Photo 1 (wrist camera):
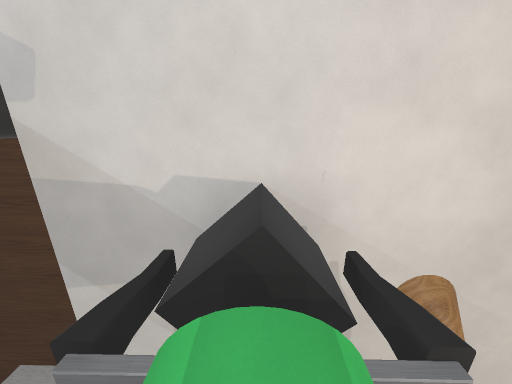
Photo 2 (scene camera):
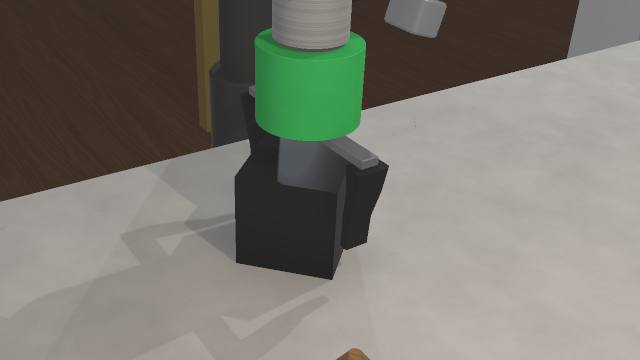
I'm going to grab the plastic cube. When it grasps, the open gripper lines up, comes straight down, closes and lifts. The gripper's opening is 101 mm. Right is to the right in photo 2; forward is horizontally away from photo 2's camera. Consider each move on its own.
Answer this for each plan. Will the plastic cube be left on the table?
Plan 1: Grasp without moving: No
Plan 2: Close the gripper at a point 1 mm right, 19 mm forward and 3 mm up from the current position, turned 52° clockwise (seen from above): Yes
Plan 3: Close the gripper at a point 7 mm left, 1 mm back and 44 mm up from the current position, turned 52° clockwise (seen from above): Yes
